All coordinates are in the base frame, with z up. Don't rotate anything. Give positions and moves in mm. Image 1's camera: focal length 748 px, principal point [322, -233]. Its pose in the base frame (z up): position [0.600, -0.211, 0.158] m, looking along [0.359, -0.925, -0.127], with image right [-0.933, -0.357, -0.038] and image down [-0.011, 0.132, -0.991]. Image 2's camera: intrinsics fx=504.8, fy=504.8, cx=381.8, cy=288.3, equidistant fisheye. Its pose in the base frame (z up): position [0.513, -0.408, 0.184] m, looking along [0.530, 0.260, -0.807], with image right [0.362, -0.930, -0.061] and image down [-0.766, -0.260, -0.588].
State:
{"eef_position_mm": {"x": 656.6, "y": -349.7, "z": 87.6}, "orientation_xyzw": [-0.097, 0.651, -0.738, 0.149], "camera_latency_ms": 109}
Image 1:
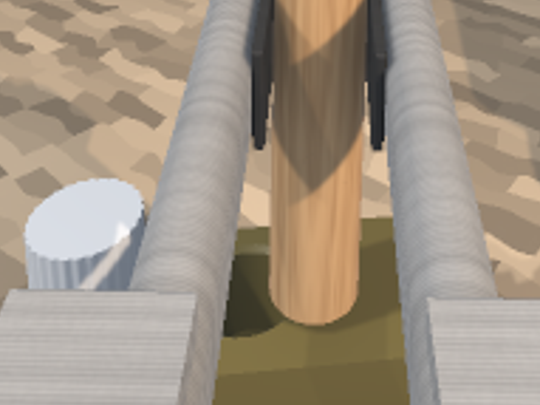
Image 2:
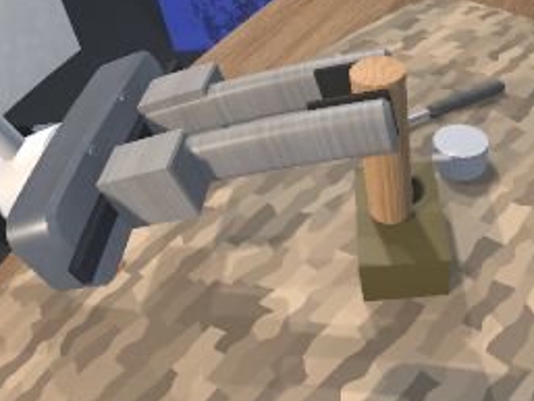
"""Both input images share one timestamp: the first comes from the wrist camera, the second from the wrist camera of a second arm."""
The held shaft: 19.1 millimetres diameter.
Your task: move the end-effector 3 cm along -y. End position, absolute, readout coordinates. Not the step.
{"x": 656.6, "y": -379.7, "z": 87.6}
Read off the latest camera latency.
109 ms
